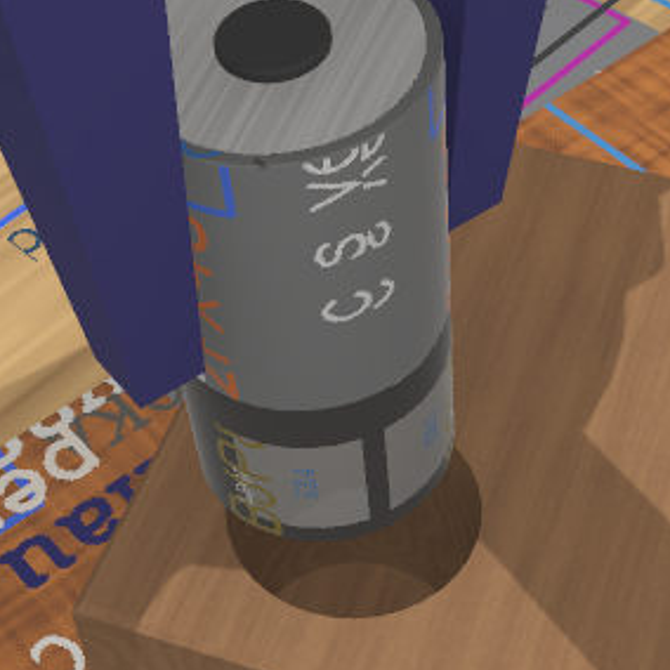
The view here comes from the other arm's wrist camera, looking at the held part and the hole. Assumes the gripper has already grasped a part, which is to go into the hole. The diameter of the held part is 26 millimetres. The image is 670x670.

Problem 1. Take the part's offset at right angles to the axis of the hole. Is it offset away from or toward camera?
Away

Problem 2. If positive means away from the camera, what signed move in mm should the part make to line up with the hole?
-3.5 mm

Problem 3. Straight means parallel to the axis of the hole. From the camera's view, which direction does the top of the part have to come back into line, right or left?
Right

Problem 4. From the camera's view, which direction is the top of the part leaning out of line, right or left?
Left

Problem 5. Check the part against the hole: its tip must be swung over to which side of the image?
Left

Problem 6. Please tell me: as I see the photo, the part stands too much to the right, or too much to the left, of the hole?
Too much to the left

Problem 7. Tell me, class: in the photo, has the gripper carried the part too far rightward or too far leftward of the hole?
It has carried it too far leftward.
